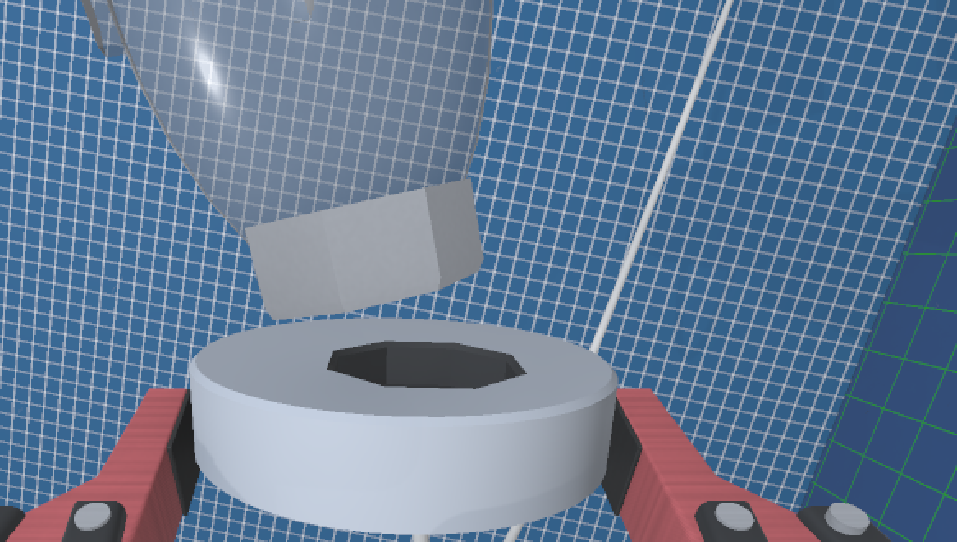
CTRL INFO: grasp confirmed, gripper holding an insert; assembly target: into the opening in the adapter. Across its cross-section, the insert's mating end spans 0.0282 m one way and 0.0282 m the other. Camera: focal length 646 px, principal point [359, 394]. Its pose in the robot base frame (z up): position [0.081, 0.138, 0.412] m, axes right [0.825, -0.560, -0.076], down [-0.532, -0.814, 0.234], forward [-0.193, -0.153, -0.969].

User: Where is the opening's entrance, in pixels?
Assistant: [424, 361]

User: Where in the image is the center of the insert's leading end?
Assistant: [370, 291]

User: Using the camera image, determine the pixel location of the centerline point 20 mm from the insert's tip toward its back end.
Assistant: [337, 134]

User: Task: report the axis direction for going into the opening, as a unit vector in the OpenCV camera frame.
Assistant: [-0.01, 0.96, 0.29]

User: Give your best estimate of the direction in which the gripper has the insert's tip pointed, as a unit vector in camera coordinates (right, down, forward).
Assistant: [0.21, 0.94, 0.27]

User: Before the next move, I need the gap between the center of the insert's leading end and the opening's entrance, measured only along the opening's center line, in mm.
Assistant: 14.3

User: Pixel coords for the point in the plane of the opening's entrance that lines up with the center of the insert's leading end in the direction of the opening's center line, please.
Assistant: [368, 394]

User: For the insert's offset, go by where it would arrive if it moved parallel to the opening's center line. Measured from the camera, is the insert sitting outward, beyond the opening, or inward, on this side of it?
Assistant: Inward

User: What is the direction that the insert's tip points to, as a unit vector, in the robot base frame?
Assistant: [-0.38, -0.92, -0.06]

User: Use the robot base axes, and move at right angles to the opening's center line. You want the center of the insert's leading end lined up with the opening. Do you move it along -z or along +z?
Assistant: -z

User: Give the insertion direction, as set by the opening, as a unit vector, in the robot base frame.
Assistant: [-0.58, -0.82, -0.05]
